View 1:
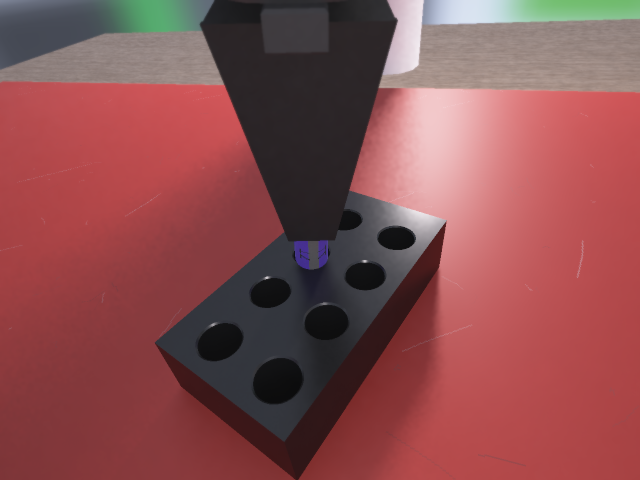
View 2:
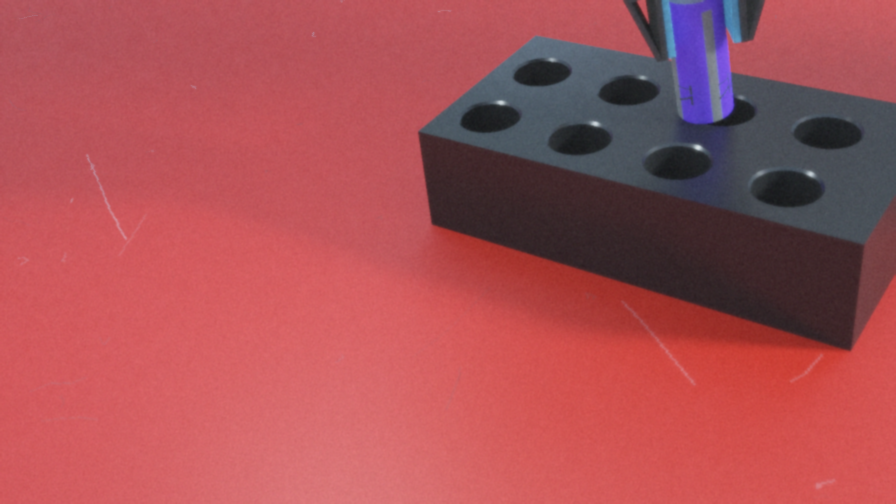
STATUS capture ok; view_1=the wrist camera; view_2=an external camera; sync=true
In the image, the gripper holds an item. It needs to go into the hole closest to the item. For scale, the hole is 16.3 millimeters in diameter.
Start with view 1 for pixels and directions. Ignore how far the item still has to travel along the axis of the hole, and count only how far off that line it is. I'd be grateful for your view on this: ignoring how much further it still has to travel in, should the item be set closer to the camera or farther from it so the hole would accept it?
farther

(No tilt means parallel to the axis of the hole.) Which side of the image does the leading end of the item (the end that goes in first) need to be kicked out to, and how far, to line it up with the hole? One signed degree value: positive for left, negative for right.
-3°

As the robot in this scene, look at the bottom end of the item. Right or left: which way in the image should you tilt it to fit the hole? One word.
right

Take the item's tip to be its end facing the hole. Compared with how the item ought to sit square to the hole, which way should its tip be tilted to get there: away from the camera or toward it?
Toward it

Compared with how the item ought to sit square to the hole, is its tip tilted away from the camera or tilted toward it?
Away from the camera

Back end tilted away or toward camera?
toward
